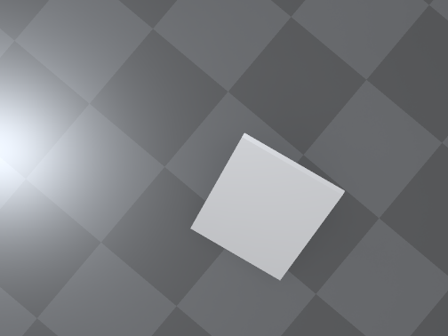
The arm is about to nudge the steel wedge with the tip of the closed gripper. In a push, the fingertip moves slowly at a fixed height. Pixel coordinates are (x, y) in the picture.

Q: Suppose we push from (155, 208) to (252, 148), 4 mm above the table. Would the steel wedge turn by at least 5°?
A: Yes.
